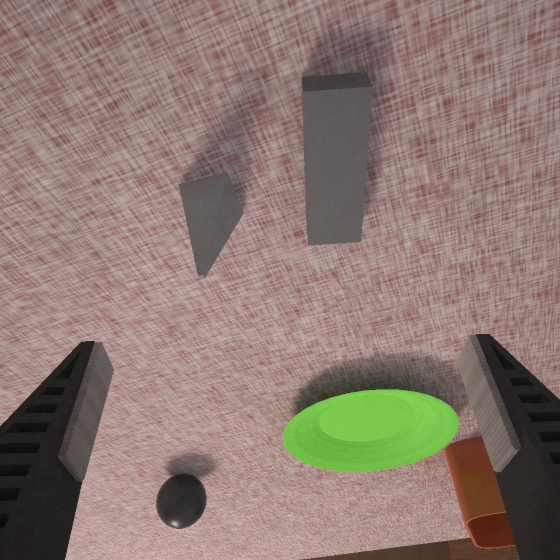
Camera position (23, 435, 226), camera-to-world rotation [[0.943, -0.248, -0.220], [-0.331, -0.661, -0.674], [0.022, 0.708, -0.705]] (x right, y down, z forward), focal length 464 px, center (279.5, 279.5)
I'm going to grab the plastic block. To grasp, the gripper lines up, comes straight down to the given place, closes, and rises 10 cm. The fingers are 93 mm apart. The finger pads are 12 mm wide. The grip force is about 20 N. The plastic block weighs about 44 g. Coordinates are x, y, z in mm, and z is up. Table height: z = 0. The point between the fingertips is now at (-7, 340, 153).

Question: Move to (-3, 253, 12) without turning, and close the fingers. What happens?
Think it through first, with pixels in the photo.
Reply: Open fingertips: (255, 239) and (409, 237)
Their height above the table: 12 mm
Way in: clear.
The fingers overlap it by 5 mm from their tips.
Width at the pads: 31 mm
Once gripped, the pads press on it head-on.
Weight: about 44 g
Center of mass: (334, 168), 44 mm horizontally from the middle of where it's gripped
The pads can hold that.
Answer: It's held firmly, and lifts cleanly.
